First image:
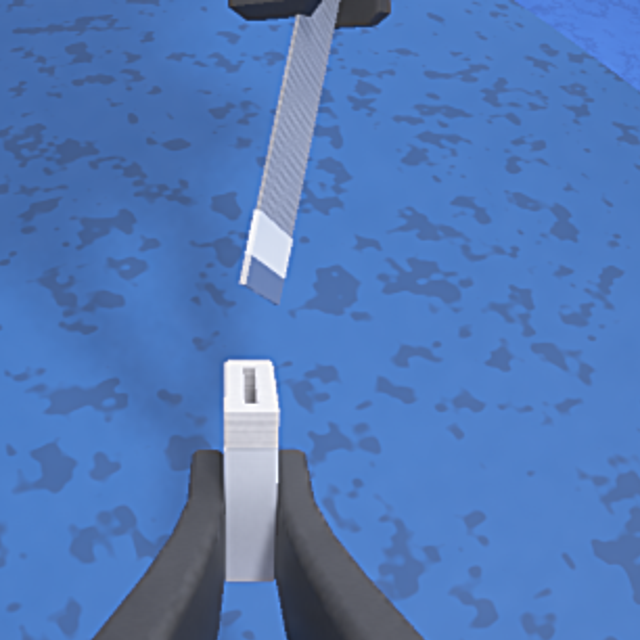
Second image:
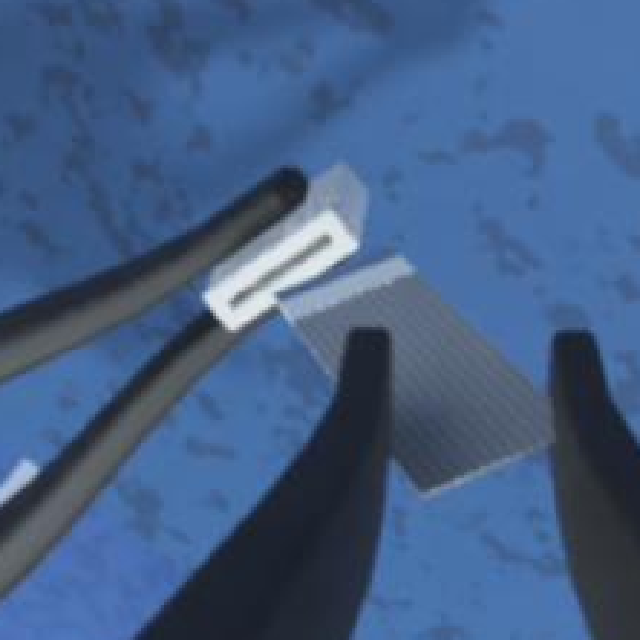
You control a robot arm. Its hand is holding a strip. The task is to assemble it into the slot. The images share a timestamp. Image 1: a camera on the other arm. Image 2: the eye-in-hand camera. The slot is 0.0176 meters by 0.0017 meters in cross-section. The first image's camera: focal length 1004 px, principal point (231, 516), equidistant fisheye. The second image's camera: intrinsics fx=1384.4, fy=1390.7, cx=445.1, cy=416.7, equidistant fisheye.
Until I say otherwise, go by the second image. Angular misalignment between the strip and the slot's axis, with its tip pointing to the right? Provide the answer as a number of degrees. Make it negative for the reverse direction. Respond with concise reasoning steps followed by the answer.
Tip at (332, 271)
50 mm back along its center line: (477, 435)
If it were straight, that would be at (289, 456)
The difference has a component of 175.9 px to the right
At about 10.18 px/mm, that's 175.9 / 10.18 = 17.3 mm
Its tail end leans asin(17.3 / 50) = 20° that way, so its tip points to the left
=> -20
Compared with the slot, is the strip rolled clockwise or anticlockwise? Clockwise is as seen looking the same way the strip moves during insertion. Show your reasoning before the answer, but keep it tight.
Across its tip, its midline runs from (272, 295) to (390, 248)
Matched to the slot, that would run from (282, 313) to (381, 230)
So it's rolled about 20° clockwise
=> Clockwise
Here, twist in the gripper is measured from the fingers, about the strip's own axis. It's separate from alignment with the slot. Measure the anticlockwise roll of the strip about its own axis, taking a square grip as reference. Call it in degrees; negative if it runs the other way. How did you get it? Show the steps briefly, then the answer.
Across its tip, its midline runs from (272, 295) to (390, 248)
Square in the fingers, that would run from (269, 279) to (393, 264)
So it's rolled about 16° anticlockwise
=> 16
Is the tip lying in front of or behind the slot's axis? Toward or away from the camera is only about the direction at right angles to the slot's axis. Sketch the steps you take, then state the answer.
The second image: tip at (332, 271), slot at (279, 272)
The first image: tip at (260, 295), slot at (249, 382)
Let g be the gap along the axis, d the offset away from the second image's camera, and s the offset to the right in the second image
s ≈ 6.8 mm
In the second image it looks -2.2 mm out along the axis: 0.38 g + 0.93 d - 0.04 s = -2.2
In the first image it looks 12.1 mm out along the axis: 0.96 g - 0.22 d + 0.18 s = 12.1
Solving: g = 9.9 mm, d = -6.1 mm
=> In front
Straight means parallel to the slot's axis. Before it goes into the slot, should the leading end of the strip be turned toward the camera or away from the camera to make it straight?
toward
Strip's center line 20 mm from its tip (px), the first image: (288, 157)
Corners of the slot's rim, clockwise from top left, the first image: (242, 364), (254, 364), (258, 402), (244, 402)
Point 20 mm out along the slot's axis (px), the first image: (250, 231)
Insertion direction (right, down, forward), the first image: [0.00, 0.91, 0.41]
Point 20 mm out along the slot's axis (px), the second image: (260, 329)
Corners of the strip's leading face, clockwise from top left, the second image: (271, 292), (390, 245), (391, 251), (273, 298)
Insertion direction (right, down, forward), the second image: [0.01, -0.45, 0.89]
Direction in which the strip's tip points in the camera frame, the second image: [-0.36, -0.41, 0.84]
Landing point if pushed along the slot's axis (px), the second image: (338, 245)
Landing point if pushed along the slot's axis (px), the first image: (259, 364)
